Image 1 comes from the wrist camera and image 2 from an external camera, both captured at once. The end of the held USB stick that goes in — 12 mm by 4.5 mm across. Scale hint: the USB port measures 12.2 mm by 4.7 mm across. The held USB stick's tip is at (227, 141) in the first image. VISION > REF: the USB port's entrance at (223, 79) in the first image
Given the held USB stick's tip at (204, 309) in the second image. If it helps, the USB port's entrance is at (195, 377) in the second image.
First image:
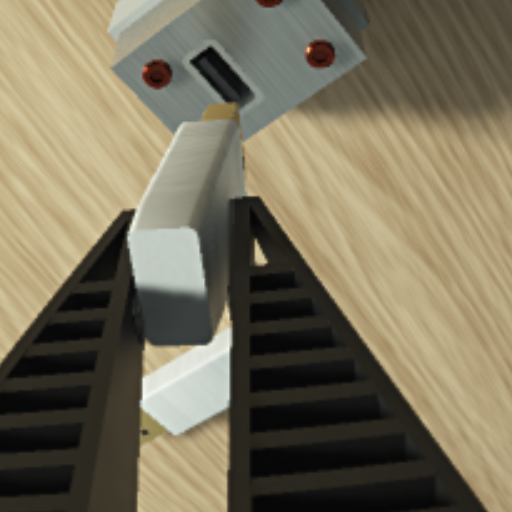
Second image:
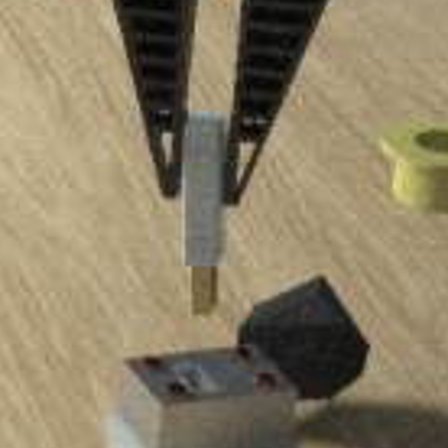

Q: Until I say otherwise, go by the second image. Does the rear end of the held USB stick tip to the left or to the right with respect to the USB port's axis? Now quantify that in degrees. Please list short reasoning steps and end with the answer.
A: Tip at (204, 309)
30 mm back along its center line: (204, 182)
If it were straight, that would be at (215, 190)
The difference has a component of 11.7 px to the left
At about 4.46 px/mm, that's 11.7 / 4.46 = 2.6 mm
Its rear end leans asin(2.6 / 30) = 5° that way, so its tip points to the right
Final answer: Left, 5°

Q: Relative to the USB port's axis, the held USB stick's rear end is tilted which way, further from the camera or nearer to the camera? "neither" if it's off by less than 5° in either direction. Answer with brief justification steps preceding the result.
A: If it were straight, the held USB stick would be seen about 65° from end-on
It's seen about 75° from end-on
Its rear end leans 75 - 65 = 10° further from the camera, so its tip points nearer to the camera
Final answer: Further

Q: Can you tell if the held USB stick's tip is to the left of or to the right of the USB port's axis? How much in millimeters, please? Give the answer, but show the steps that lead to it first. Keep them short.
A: Tip at (204, 309), USB port at (195, 377)
Gap along the axis ≈ 18.5 mm
Pushed straight in, it lands at (197, 380)
Its miss has a component of 2.6 px to the right
Scale that way ≈ 4.33 px/mm
Offset = 2.6 / 4.33 = 0.6 mm
Final answer: Right, 0.6 mm

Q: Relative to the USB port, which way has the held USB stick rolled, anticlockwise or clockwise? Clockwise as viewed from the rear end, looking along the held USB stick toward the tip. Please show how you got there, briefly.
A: Across its tip, its midline runs from (194, 308) to (214, 309)
Matched to the USB port, that would run from (195, 310) to (213, 308)
So it's rolled about 32° clockwise
Final answer: Clockwise
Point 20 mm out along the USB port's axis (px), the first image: (221, 139)
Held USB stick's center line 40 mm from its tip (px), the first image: (179, 267)
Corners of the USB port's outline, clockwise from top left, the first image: (188, 61), (211, 44), (257, 97), (235, 112)
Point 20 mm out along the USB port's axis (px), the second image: (202, 301)
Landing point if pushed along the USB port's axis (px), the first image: (228, 85)

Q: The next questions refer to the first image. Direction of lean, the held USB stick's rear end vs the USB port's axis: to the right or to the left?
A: Left

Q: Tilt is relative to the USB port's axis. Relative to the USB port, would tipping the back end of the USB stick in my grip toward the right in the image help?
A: Yes

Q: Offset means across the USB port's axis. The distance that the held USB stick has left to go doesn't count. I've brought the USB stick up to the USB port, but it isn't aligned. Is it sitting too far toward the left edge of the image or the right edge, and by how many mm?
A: The right edge, 0.9 mm

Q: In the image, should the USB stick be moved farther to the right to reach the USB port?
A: No
